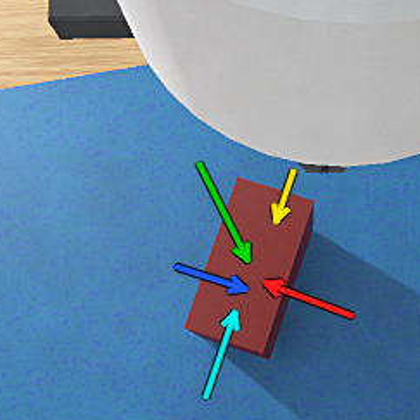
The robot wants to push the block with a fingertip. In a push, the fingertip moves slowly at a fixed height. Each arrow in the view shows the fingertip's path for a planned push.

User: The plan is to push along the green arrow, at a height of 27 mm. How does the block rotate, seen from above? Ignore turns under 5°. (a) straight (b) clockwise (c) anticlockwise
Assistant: b
